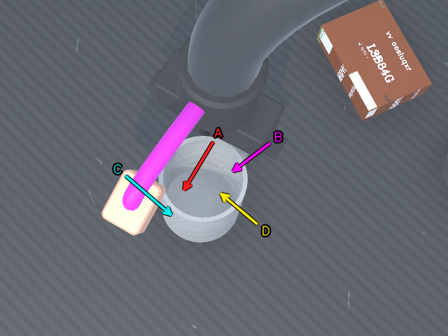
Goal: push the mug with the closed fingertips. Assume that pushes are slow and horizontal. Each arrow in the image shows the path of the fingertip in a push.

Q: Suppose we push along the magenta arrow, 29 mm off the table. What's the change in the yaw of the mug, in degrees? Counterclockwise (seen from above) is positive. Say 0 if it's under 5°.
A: 0
